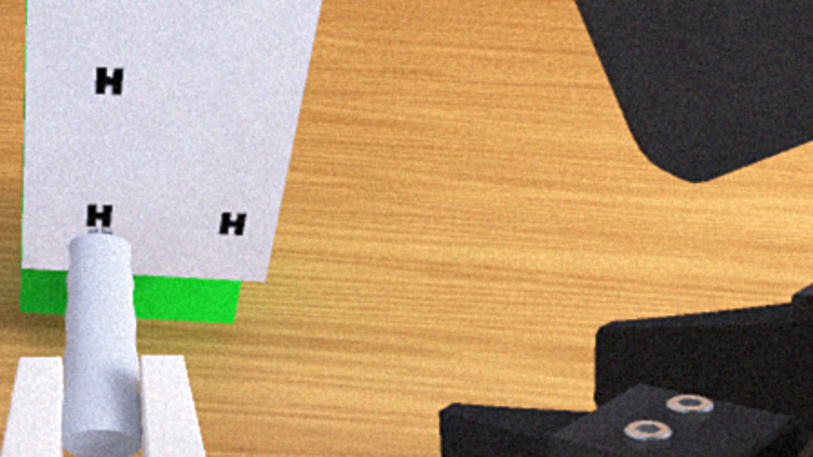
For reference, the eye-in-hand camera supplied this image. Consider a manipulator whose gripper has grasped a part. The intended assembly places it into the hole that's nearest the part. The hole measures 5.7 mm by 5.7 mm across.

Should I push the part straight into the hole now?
Yes. It's lined up and straight, so slide it straight in.
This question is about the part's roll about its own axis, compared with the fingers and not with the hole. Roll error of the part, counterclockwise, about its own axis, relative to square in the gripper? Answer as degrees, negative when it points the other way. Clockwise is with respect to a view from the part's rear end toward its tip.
-5
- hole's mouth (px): [99, 216]
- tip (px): [99, 233]
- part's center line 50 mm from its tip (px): [100, 363]
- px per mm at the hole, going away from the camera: 4.0
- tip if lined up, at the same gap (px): [99, 233]
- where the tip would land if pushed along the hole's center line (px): [99, 215]
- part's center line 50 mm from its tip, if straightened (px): [100, 363]
